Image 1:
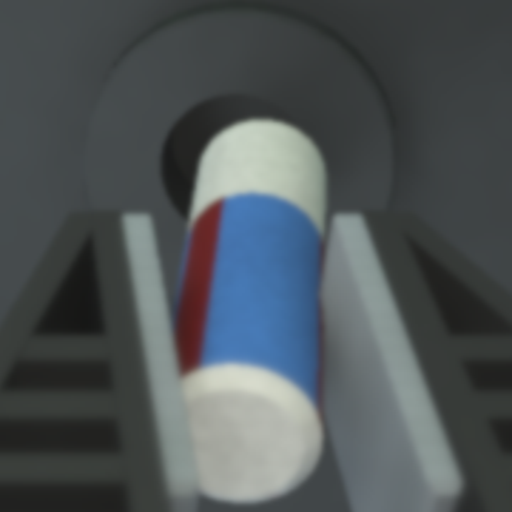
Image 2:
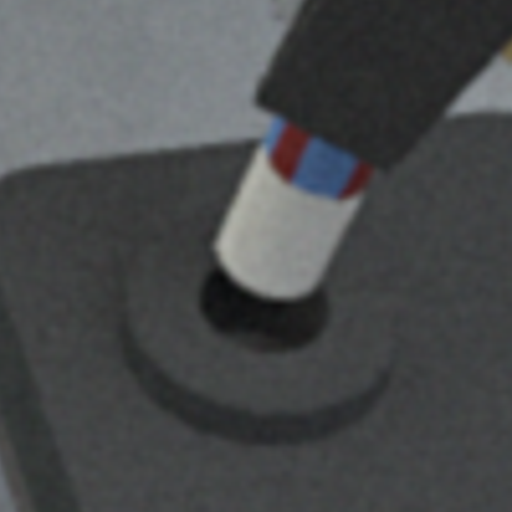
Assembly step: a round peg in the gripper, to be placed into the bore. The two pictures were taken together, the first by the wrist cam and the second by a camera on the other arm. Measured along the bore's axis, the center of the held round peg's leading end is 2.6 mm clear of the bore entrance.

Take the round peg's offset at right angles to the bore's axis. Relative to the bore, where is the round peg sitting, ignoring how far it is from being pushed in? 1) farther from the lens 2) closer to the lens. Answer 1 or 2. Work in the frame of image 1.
2
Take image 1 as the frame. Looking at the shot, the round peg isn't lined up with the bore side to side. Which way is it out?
Right
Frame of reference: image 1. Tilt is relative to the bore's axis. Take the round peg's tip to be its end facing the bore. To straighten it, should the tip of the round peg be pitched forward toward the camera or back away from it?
The tip should be pitched back away from the camera.
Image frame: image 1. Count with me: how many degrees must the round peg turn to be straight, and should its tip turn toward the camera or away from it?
10.1 degrees, away from the camera.
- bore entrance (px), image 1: (235, 167)
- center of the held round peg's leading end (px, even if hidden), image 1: (262, 171)
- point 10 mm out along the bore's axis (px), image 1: (227, 207)
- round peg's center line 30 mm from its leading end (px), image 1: (238, 417)
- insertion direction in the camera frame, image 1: [0.22, -0.28, 0.93]
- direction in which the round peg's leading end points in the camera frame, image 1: [0.22, -0.44, 0.87]
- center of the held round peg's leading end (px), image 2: (265, 264)
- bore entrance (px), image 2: (263, 304)
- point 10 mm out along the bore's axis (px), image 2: (284, 213)
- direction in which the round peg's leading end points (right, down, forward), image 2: [-0.27, 0.58, 0.77]
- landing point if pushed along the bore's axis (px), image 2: (260, 287)
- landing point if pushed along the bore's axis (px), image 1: (263, 162)
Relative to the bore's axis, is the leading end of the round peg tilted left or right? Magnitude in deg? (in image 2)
left, 10.2°
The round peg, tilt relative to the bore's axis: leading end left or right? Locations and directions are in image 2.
left
